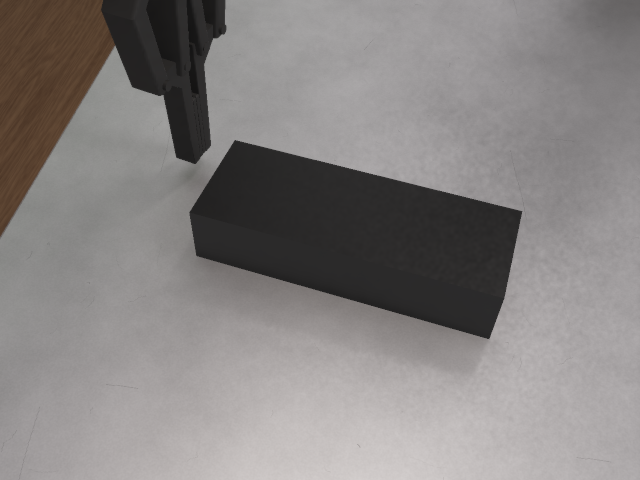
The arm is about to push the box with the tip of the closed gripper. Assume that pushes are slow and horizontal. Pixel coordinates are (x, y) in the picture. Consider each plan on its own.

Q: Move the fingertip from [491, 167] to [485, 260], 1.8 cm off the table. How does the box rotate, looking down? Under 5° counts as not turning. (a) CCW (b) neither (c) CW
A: c

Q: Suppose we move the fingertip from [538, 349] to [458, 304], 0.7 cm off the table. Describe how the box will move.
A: It slides along with almost no turn.

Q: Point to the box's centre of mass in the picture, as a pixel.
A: [355, 234]
